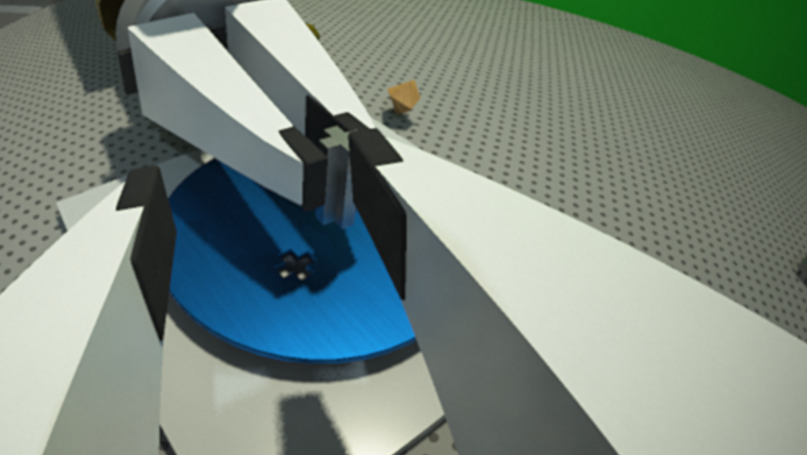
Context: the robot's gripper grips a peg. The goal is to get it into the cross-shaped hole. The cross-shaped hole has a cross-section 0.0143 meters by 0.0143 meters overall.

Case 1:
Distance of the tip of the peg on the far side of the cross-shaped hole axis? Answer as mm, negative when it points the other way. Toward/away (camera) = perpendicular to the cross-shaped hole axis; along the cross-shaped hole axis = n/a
4.6
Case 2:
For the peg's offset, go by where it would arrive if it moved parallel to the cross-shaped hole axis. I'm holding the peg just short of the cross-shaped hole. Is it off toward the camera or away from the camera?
It's off away from the camera.
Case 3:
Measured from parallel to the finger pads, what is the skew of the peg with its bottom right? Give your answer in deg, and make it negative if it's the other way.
0
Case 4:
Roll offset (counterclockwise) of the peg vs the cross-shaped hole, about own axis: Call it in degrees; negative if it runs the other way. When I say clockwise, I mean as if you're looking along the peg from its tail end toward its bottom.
-6
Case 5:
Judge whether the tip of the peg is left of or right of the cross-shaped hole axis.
right
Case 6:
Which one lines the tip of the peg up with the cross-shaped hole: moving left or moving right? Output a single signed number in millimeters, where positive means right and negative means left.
-13.0
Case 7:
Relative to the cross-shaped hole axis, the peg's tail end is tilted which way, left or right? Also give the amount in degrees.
0°
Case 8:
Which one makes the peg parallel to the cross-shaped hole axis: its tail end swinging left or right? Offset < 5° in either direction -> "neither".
neither
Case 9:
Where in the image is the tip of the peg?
(336, 214)
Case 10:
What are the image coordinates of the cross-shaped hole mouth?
(296, 263)
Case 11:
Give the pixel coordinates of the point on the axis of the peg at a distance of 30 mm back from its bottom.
(343, 139)
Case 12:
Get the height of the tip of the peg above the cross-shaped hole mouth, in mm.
20.3 mm
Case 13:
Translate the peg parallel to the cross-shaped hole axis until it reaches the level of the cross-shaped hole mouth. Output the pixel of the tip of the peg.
(332, 256)
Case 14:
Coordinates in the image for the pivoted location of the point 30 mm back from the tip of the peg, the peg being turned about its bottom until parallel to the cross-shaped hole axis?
(343, 139)
